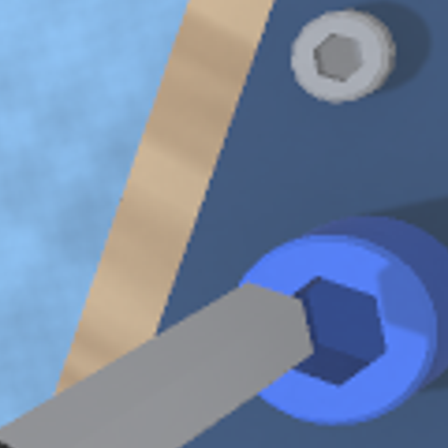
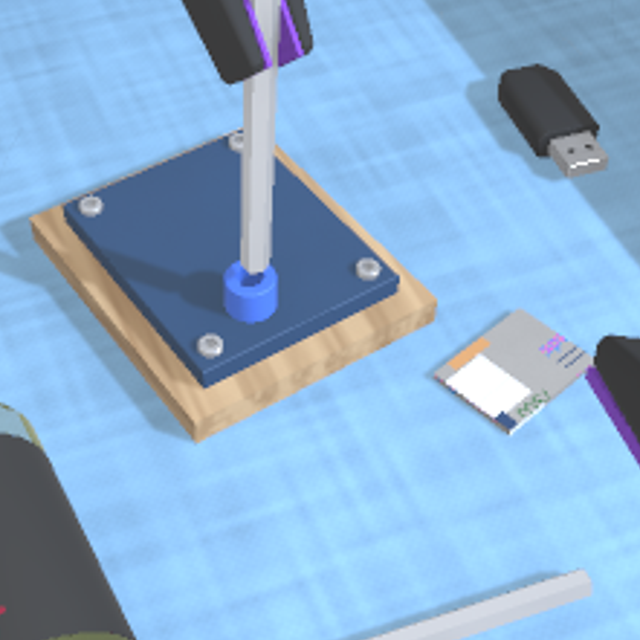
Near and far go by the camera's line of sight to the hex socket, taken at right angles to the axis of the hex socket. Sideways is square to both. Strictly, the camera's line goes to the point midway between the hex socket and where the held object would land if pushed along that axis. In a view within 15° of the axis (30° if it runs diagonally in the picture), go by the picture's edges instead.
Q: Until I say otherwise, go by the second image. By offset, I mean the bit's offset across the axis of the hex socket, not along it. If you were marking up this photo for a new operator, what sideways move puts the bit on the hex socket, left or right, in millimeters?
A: Left, 1 mm

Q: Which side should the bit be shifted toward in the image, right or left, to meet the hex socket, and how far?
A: Left, 1 mm

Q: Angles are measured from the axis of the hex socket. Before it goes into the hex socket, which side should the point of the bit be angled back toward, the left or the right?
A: It should be angled back toward the right.

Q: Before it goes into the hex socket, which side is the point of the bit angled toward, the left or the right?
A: It's angled toward the left.

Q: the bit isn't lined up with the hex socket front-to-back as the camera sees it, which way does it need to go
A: back, away from the camera

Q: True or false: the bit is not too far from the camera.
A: True
